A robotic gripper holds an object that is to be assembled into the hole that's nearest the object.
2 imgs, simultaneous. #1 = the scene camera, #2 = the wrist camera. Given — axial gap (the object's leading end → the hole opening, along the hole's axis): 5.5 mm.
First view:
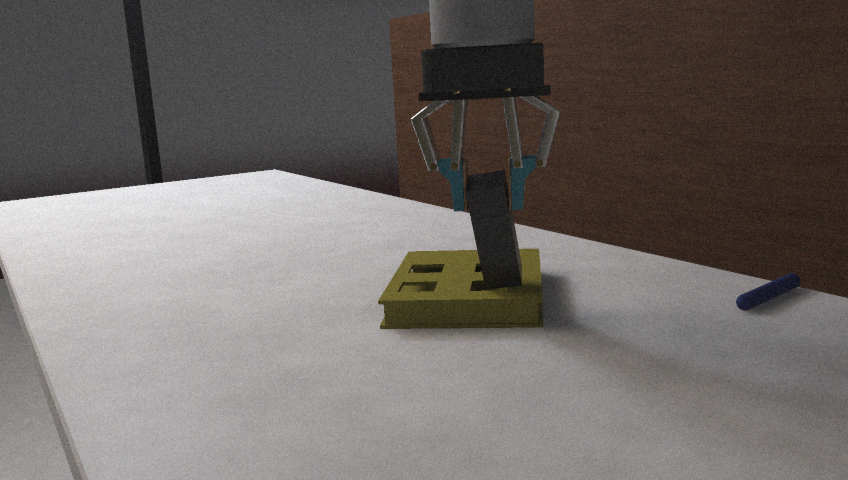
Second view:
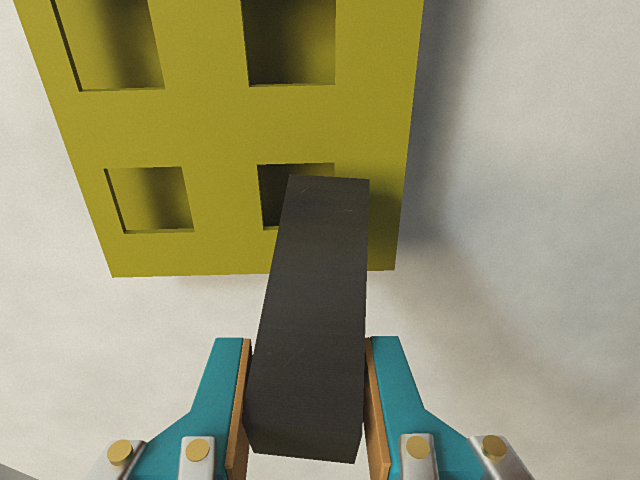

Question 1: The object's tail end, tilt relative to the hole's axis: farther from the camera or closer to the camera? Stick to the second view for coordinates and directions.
farther

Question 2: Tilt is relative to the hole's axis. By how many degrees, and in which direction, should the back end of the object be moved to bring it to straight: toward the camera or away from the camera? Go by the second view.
16°, toward the camera

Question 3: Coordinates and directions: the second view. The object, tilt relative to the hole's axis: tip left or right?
right

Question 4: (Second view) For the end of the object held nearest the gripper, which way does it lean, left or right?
left

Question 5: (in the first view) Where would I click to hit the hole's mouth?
(489, 285)

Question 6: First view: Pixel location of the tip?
(504, 278)

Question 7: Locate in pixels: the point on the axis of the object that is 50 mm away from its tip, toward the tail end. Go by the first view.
(492, 219)

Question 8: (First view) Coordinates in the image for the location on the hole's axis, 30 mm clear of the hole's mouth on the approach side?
(487, 246)

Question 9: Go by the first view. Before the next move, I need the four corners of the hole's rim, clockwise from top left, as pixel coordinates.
(472, 280), (508, 280), (507, 290), (469, 290)

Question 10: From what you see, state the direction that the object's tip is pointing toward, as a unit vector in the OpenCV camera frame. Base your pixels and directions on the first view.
[0.21, 0.86, 0.46]

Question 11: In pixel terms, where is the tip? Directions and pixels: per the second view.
(328, 204)

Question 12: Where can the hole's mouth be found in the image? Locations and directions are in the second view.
(297, 198)

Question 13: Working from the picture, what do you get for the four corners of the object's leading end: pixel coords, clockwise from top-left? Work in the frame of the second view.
(289, 174), (369, 179), (363, 231), (292, 226)

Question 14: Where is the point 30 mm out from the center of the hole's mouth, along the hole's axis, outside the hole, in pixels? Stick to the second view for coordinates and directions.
(296, 244)

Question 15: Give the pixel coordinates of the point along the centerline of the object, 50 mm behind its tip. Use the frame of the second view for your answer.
(314, 330)

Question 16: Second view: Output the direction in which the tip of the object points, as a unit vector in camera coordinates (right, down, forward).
[0.10, -0.77, 0.63]

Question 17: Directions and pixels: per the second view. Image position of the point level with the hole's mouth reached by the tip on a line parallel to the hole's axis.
(327, 197)

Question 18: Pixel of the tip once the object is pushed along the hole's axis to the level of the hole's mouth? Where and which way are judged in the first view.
(504, 285)

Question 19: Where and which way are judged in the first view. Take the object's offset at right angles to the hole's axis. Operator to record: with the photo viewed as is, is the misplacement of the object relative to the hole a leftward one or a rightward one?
Rightward
